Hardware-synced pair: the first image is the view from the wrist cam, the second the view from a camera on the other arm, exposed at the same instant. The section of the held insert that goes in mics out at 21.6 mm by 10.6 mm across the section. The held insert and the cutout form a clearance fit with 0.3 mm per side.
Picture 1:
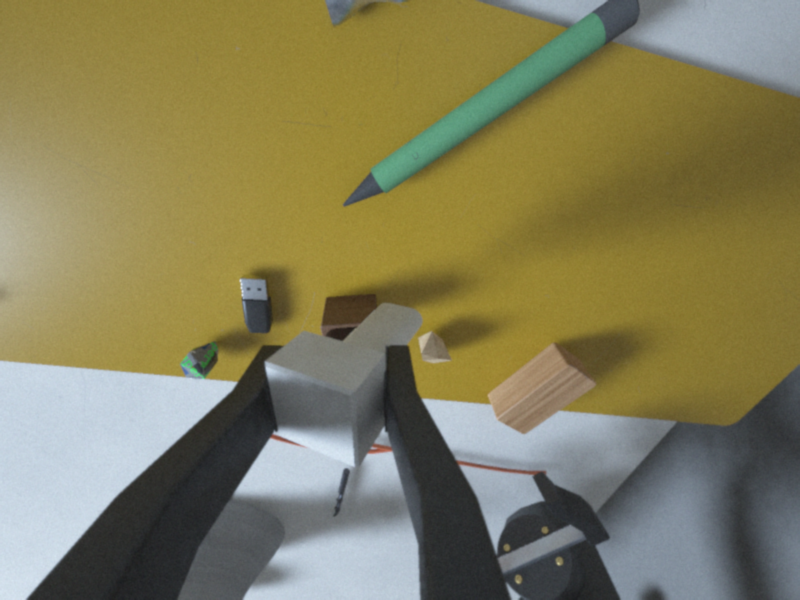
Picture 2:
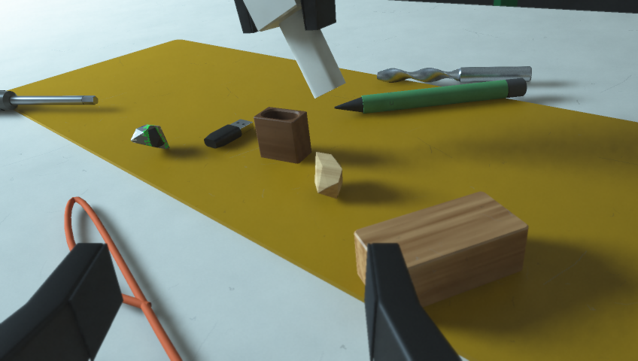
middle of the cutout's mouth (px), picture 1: (350, 337)
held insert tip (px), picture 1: (399, 316)
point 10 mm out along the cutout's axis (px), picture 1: (349, 350)
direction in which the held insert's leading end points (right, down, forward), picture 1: [0.40, -0.42, 0.81]
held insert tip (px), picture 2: (330, 90)
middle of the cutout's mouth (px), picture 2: (279, 114)
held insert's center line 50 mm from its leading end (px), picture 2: (290, 7)
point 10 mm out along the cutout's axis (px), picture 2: (277, 97)
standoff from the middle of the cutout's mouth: 9.5 mm
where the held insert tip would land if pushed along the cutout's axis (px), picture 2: (331, 106)
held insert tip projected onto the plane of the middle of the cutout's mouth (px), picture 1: (398, 304)
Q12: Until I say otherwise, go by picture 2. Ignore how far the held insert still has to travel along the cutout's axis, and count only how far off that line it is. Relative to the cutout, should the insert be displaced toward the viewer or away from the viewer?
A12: Toward the viewer
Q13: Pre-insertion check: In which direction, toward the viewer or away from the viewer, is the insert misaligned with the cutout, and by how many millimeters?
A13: Away from the viewer, 1.7 mm
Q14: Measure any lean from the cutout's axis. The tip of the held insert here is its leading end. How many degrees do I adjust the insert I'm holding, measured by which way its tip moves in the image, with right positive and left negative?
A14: -19.4°
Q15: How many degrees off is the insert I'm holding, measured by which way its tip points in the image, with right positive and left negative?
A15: 19.4°
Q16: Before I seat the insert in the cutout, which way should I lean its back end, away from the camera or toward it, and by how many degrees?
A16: Toward the camera, by 21.3 degrees.
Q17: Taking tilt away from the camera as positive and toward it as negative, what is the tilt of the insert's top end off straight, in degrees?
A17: +21.3°
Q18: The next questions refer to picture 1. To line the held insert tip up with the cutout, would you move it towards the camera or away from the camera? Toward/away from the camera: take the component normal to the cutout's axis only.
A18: away
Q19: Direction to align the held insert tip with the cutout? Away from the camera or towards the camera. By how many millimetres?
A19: away, 18.9 mm
